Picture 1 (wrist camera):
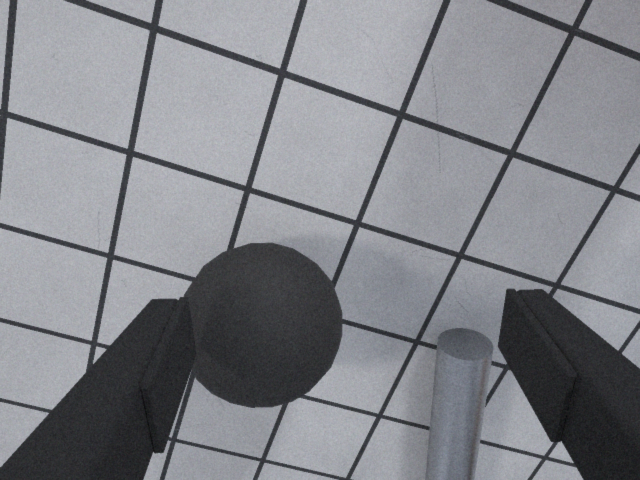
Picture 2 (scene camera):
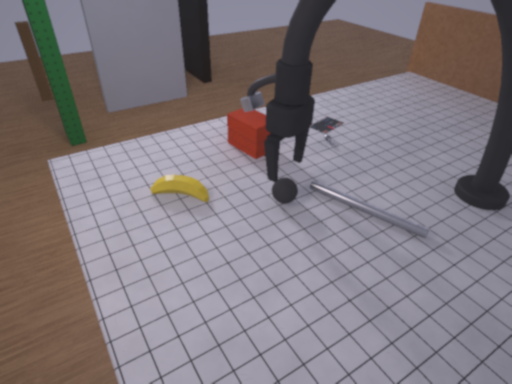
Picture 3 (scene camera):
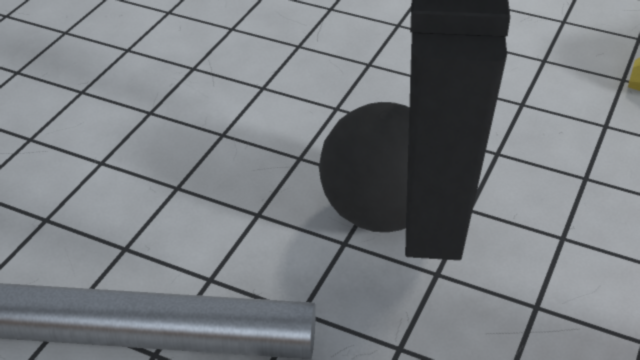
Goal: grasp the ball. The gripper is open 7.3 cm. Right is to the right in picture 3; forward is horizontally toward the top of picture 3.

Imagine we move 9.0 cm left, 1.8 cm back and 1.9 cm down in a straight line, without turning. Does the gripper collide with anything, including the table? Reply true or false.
true
